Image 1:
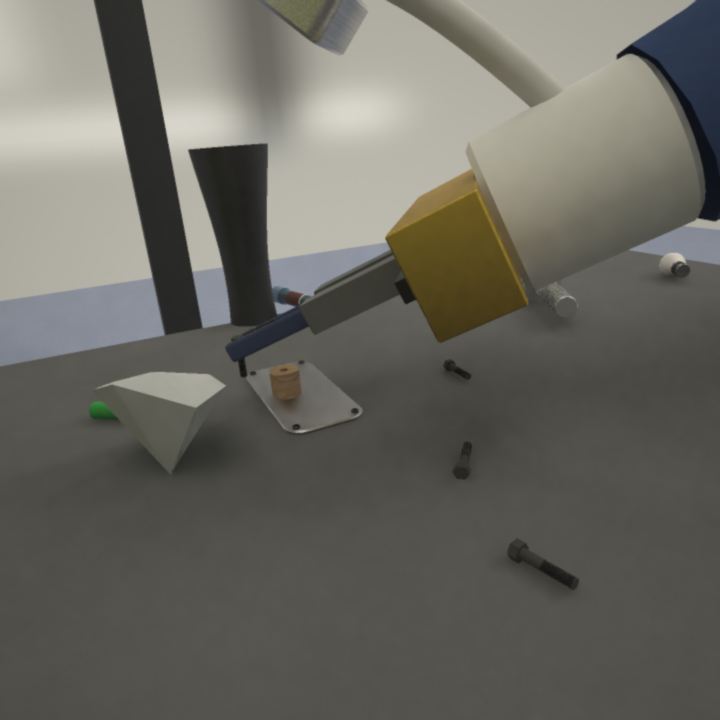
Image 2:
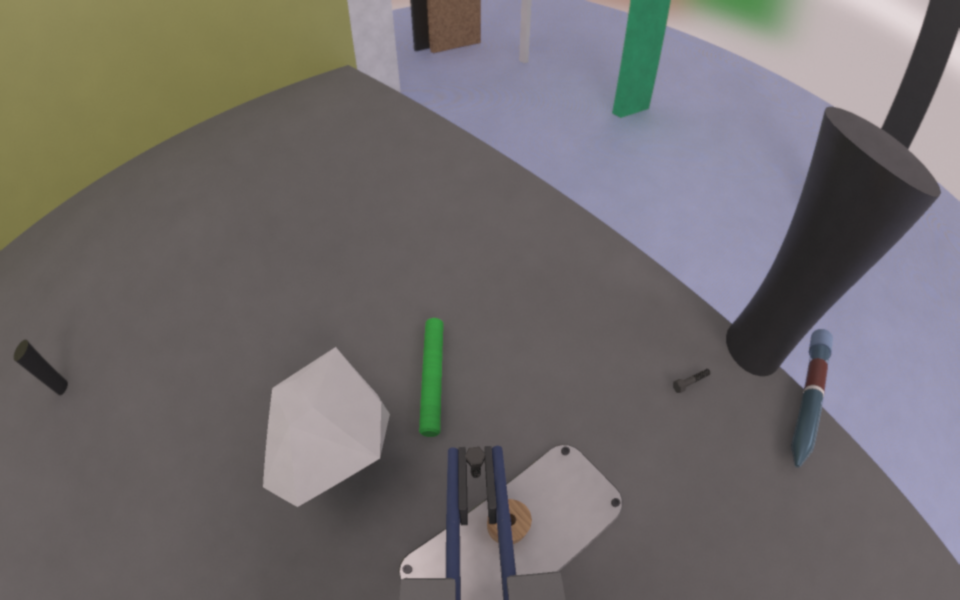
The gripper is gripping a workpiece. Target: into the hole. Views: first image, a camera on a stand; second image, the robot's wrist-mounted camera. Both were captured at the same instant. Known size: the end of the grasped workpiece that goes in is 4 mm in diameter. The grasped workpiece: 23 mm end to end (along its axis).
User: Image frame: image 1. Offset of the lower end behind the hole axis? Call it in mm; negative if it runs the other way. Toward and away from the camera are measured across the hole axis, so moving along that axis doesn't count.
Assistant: -3.5

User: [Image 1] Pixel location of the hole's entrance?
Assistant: x=284, y=369

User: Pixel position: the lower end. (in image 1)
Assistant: x=243, y=376

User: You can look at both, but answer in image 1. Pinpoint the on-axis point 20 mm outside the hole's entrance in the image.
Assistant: x=279, y=336

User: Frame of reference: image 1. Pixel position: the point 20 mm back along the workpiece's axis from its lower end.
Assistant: x=238, y=341

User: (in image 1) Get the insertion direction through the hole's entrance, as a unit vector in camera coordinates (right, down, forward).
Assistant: [0.07, 0.93, 0.36]

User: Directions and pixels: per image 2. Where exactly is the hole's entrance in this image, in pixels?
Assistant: x=509, y=519

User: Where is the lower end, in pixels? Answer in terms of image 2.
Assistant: x=475, y=473

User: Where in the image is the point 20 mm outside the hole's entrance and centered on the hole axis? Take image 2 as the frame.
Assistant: x=513, y=509

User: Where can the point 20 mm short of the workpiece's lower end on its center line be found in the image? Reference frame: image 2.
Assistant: x=475, y=457

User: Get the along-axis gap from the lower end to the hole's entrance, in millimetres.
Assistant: 1.1 mm

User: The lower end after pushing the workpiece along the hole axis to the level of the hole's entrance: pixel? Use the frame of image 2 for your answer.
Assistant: x=475, y=474

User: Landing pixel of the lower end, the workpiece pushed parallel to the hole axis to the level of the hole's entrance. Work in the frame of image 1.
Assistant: x=244, y=378
